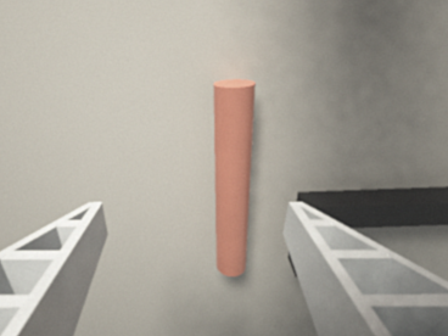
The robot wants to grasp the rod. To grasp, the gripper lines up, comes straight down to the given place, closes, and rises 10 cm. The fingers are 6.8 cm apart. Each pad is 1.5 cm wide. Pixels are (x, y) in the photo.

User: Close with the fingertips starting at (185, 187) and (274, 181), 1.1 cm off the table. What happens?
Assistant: It's held firmly, and lifts cleanly.
